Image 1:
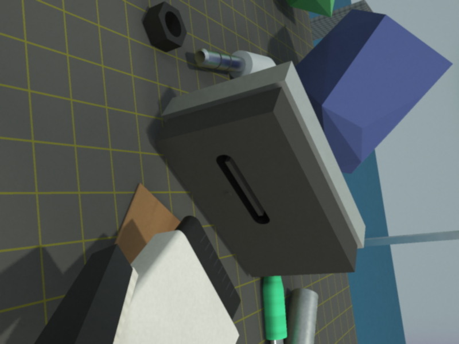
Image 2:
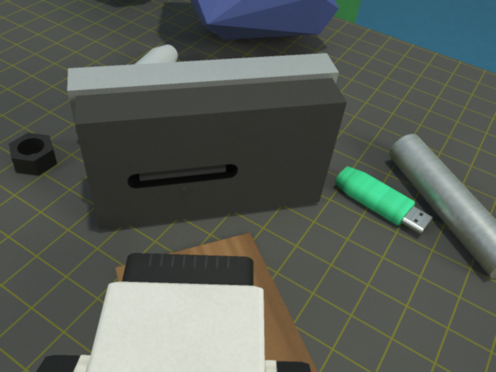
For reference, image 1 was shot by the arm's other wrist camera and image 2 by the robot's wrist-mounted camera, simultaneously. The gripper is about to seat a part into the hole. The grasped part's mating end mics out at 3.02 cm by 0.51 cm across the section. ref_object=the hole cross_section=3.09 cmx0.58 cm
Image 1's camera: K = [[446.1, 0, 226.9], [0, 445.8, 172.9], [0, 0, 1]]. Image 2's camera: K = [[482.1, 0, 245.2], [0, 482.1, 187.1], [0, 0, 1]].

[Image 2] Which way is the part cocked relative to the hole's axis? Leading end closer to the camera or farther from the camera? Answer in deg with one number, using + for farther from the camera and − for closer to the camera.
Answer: 3
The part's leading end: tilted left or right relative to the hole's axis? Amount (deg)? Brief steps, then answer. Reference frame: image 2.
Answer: Leading end at [190, 260]
20 mm back along its center line: [182, 337]
If it were straight, that would be at [204, 337]
The difference has a component of 22.3 px left
At about 4.78 px/mm, that's 22.3 / 4.78 = 4.7 mm
Its tail end leans asin(4.7 / 20) = 14° that way, so its leading end points right
So: 14° right
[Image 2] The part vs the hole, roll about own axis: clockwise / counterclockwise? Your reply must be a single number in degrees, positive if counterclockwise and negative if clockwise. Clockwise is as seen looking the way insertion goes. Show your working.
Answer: Across its leading end, its midline runs from [128, 258] to [252, 262]
Matched to the hole, that would run from [128, 257] to [252, 263]
So it's rolled about 2° counterclockwise
So: 2
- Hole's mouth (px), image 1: [244, 191]
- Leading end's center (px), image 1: [213, 261]
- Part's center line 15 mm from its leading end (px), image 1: [188, 302]
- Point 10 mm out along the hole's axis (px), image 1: [235, 215]
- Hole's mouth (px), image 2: [183, 176]
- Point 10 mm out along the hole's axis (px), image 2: [189, 202]
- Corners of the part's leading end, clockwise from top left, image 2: [126, 252], [253, 256], [252, 268], [129, 264]
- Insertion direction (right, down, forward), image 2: [-0.22, -0.72, 0.66]
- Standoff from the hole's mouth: 28.3 mm
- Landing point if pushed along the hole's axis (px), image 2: [175, 177]
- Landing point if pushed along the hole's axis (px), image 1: [240, 186]
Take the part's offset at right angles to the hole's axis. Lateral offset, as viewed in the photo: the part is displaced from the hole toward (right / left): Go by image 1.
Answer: Left
